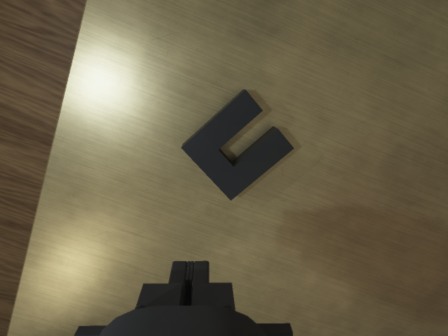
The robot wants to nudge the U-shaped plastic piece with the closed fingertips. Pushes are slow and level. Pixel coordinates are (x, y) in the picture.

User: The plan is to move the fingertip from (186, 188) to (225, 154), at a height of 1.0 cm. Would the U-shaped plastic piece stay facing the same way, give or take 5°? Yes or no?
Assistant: Yes
